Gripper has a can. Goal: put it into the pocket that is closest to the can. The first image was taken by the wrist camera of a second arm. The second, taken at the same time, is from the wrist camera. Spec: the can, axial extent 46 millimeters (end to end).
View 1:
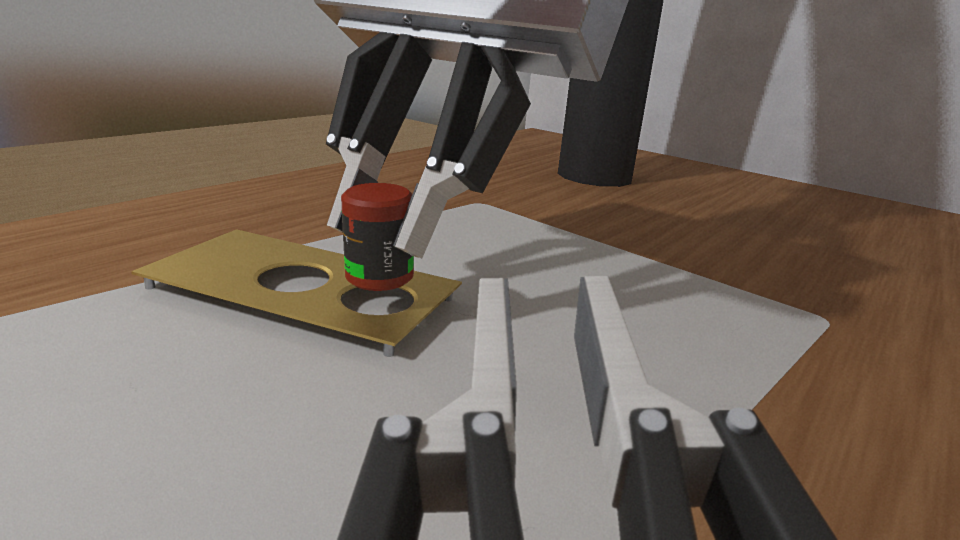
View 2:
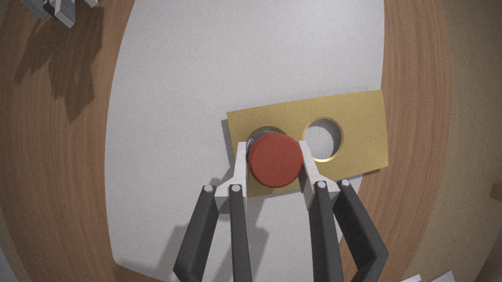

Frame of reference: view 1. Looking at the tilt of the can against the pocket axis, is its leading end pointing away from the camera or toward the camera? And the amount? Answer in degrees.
1° away

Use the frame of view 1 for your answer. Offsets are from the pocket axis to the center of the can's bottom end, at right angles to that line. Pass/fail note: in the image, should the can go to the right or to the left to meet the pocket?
To the left

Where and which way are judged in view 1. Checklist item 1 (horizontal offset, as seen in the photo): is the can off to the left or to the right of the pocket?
Right

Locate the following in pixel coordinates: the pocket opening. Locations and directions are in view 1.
(377, 296)

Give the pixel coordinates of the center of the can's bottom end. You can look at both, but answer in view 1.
(379, 277)

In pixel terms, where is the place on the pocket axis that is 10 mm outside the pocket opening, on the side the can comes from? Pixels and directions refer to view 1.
(378, 279)

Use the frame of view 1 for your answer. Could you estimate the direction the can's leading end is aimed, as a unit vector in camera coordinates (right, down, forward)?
[-0.04, 0.91, 0.42]

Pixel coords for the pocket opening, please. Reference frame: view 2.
(268, 149)

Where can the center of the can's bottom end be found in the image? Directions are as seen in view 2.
(268, 151)

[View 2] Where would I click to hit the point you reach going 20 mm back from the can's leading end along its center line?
(271, 155)

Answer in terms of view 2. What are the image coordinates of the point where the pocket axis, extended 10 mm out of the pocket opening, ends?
(269, 151)

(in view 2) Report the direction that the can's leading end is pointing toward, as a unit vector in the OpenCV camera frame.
[-0.04, -0.08, 1.00]

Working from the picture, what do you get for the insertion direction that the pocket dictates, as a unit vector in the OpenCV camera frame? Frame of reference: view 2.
[-0.01, -0.13, 0.99]

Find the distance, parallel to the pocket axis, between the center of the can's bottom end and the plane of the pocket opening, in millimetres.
11 mm

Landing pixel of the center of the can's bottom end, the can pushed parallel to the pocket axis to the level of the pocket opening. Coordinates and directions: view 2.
(266, 149)

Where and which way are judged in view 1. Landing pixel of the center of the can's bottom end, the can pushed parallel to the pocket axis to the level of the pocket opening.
(379, 297)
